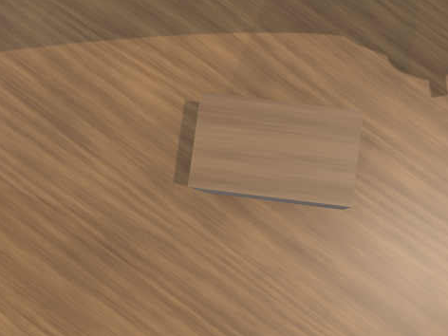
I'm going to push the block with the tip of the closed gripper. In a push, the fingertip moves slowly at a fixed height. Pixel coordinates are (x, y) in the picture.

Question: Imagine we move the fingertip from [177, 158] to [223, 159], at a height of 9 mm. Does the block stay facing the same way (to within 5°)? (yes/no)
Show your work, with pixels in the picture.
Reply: In the picture, it goes mostly right.
The center of mass is at [277, 155]. Projected to the push's height, it's at [278, 160].
The push's line passes through the center of mass.
Pushing right, through the center of mass, slides it with almost no turn.
Answer: yes
